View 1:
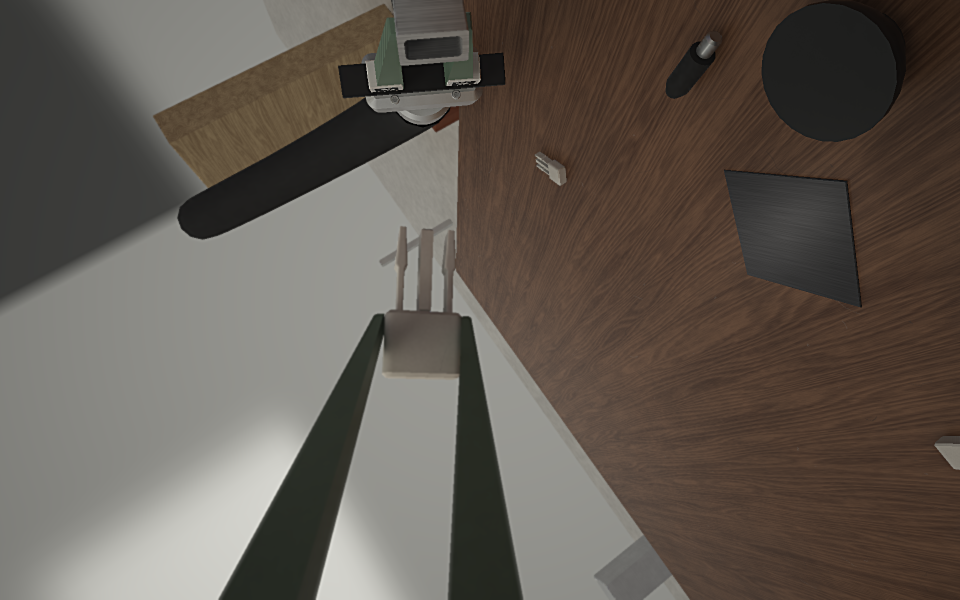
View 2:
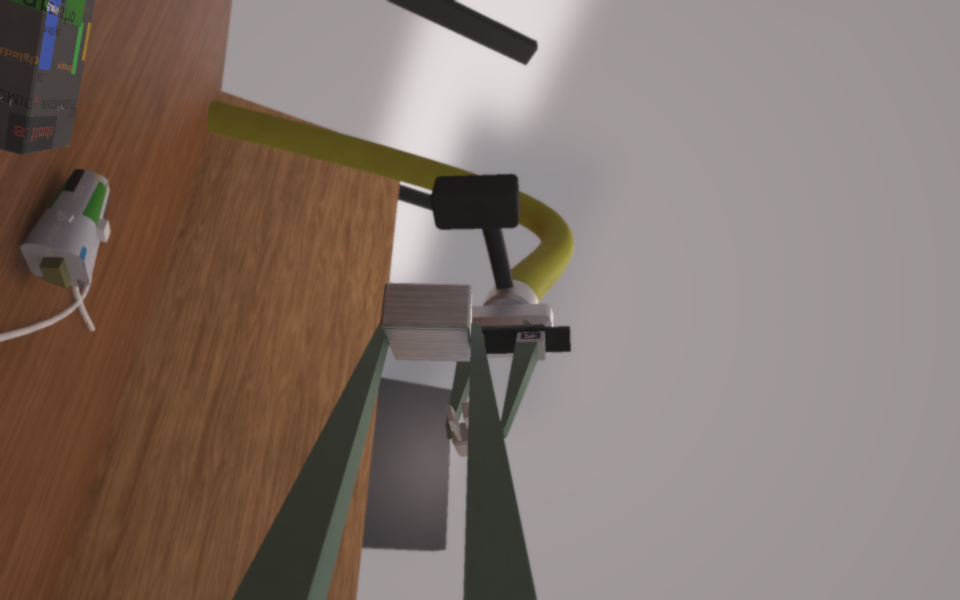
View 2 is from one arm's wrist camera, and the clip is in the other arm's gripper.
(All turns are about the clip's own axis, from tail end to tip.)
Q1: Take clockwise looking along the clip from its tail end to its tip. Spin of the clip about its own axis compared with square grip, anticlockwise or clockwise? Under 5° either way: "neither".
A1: Clockwise
